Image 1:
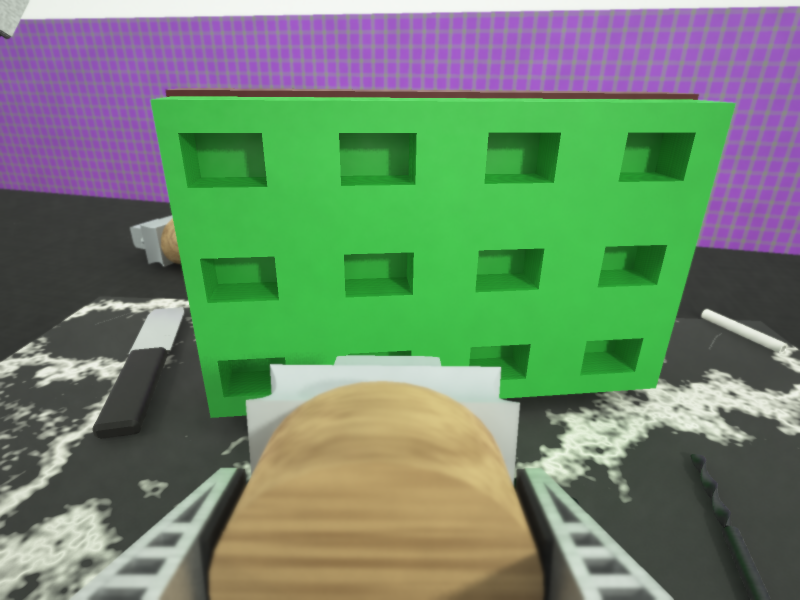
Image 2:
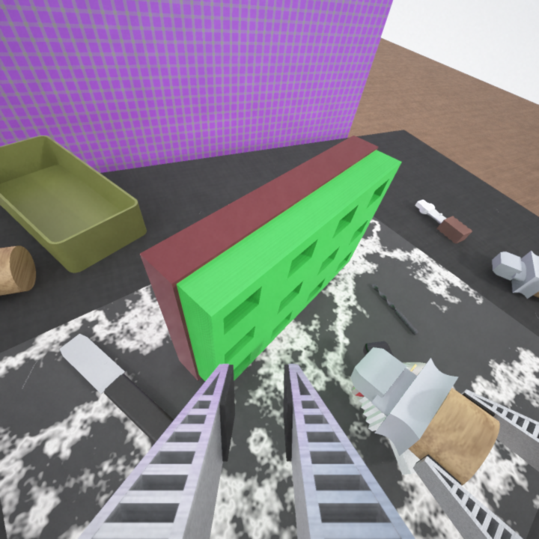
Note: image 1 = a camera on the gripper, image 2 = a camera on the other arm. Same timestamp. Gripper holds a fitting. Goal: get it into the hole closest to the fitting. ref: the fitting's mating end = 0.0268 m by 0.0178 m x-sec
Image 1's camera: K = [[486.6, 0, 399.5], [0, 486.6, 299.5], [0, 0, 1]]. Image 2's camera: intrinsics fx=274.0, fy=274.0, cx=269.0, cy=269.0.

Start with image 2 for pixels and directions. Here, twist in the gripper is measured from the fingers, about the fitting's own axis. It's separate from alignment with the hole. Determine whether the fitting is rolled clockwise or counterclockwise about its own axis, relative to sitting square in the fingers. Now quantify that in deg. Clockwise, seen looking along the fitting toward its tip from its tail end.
0.6 degrees clockwise
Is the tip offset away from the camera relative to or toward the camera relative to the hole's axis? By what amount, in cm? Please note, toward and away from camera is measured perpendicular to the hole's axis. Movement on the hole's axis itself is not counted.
0.2 cm away
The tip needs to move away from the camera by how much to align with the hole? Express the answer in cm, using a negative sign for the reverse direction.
-0.2
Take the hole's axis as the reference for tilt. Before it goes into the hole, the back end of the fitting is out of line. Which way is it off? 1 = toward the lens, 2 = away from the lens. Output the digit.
1
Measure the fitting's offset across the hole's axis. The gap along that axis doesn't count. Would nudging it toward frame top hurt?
No
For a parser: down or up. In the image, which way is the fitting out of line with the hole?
down
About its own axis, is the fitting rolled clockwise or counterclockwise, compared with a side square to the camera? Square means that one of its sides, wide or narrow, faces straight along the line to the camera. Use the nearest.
clockwise
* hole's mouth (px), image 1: (379, 275)
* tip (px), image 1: (388, 380)
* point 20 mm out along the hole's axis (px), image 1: (383, 296)
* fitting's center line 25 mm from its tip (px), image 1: (385, 424)
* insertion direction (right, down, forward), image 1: [-0.12, -0.42, 0.90]
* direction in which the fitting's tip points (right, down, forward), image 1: [0.00, -0.25, 0.97]
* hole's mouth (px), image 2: (290, 297)
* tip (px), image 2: (361, 362)
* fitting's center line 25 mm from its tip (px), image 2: (395, 389)
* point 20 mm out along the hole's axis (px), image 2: (311, 313)
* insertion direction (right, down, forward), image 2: [-0.75, -0.57, 0.35]
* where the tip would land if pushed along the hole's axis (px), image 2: (286, 302)
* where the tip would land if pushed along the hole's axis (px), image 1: (371, 285)
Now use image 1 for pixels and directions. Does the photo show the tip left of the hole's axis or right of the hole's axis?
left
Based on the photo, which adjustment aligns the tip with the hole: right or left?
right
